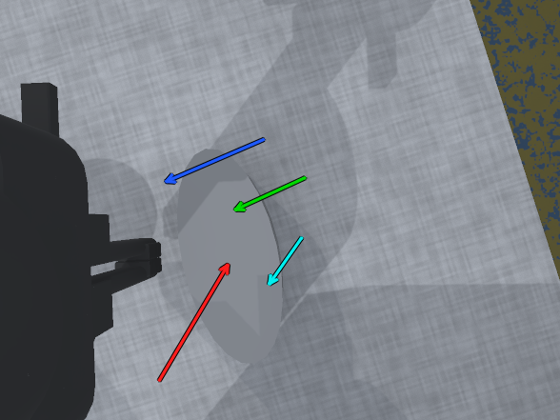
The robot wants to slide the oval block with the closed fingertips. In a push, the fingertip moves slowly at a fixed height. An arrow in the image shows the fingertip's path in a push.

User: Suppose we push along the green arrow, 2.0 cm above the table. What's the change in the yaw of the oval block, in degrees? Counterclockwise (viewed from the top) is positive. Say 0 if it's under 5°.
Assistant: 21
